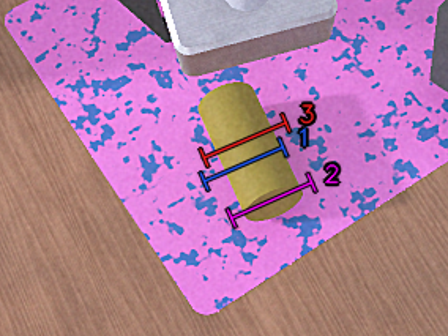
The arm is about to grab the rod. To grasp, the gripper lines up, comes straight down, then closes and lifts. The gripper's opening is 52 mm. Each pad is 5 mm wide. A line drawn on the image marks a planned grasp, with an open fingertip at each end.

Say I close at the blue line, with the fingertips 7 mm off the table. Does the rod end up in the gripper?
Yes.
